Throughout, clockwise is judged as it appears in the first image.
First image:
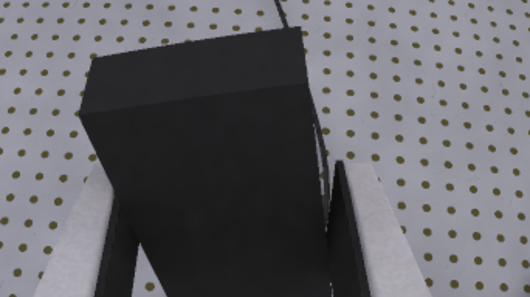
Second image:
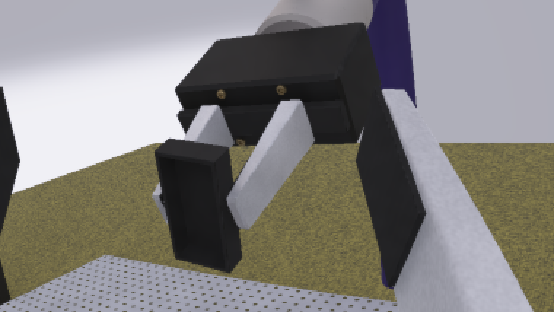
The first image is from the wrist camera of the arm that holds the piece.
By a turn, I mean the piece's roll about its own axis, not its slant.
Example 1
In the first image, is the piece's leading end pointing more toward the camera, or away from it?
Away
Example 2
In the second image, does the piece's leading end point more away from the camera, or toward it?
Toward
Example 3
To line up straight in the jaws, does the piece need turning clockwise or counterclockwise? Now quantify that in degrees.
Clockwise, 10°
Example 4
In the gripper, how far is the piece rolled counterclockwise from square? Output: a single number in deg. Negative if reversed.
10
